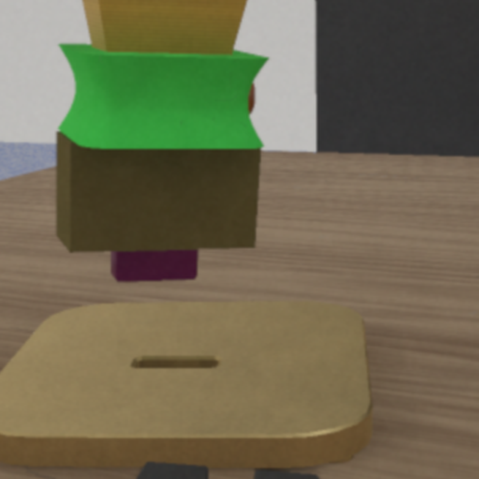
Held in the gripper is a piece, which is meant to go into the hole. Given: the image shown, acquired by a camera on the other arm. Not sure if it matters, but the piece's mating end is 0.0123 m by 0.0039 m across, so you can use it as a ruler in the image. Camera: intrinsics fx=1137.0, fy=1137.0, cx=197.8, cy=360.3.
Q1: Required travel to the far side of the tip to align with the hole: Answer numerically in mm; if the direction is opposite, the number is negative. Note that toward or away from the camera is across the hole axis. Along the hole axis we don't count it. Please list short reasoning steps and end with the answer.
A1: Tip at [153, 277], hole at [176, 361]
Gap along the axis ≈ 19.3 mm
Pushed straight in, it lands at [160, 401]
Its miss has a component of 38.6 px to the near side
Scale that way ≈ 2.03 px/mm
Offset = 38.6 / 2.03 = 19.0 mm
=> 19.0
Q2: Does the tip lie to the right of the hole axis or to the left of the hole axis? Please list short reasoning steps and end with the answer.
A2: Tip at [153, 277], hole at [176, 361]
Gap along the axis ≈ 19.3 mm
Pushed straight in, it lands at [160, 401]
Its miss has a component of 17.8 px left
Scale that way ≈ 6.24 px/mm
Offset = 17.8 / 6.24 = 2.9 mm
=> Left
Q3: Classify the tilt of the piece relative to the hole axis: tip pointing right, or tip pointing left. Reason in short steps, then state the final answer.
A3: Tip at [153, 277]
30 mm back along its center line: [160, 67]
If it were straight, that would be at [142, 67]
The difference has a component of 18.1 px right
At about 7.21 px/mm, that's 18.1 / 7.21 = 2.5 mm
Its back end leans asin(2.5 / 30) = 5° that way, so its tip points left
=> Left
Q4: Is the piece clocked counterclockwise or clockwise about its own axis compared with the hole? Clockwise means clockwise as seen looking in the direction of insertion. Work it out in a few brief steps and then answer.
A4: Across its tip, its midline runs from [114, 279] to [191, 276]
Matched to the hole, that would run from [114, 275] to [193, 280]
So it's rolled about 23° counterclockwise
=> Counterclockwise
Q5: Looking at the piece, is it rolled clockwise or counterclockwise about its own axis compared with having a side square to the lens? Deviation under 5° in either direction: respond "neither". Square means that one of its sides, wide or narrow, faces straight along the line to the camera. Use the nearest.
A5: Counterclockwise
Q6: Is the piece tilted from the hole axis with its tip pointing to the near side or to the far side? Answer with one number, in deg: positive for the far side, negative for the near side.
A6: 1
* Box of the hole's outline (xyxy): [132, 356, 219, 367]
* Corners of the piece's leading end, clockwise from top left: [112, 276], [188, 273], [195, 279], [117, 282]
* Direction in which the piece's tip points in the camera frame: [-0.04, 0.95, 0.32]
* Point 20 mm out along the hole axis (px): [170, 245]
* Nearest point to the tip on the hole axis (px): [170, 249]
